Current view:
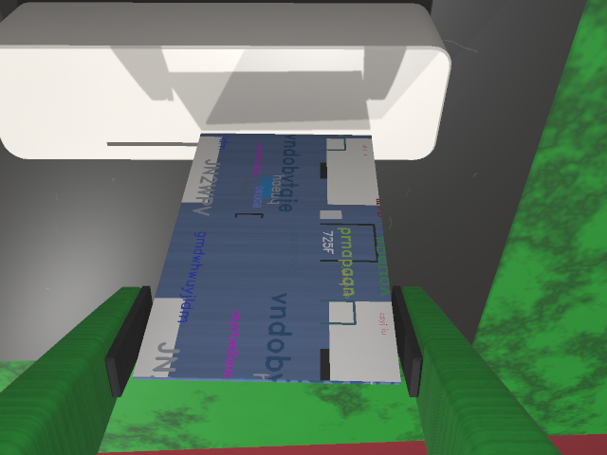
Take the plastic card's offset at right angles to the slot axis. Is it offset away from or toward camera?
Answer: Toward
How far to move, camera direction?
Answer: 11.9 mm away from the camera.
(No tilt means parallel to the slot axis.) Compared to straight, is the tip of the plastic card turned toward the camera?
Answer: Yes
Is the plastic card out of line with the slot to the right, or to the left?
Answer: right
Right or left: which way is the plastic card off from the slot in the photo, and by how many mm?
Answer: Right, 29.4 mm
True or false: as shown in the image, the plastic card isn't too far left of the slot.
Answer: True
